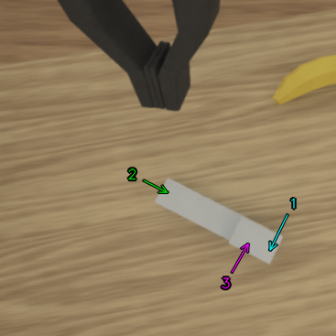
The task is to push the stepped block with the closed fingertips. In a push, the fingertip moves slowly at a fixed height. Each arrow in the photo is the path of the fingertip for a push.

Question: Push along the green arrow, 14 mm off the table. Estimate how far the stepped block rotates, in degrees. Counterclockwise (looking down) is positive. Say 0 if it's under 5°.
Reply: 0
